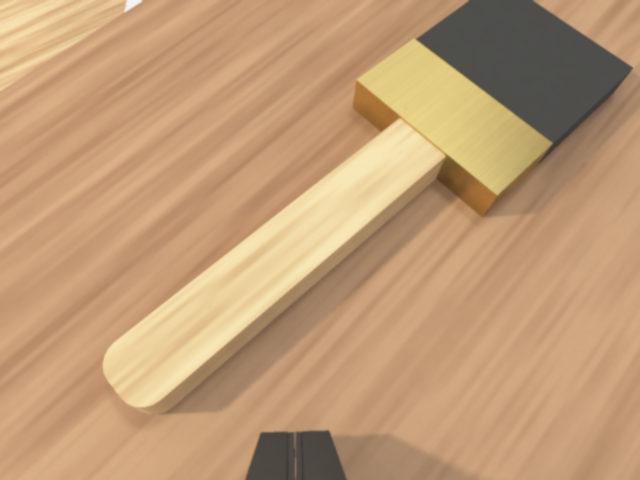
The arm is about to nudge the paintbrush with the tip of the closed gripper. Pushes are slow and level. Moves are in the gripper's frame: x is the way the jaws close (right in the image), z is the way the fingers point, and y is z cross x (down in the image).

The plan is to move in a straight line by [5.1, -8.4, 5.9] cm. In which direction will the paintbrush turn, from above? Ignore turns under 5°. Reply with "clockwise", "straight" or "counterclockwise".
straight
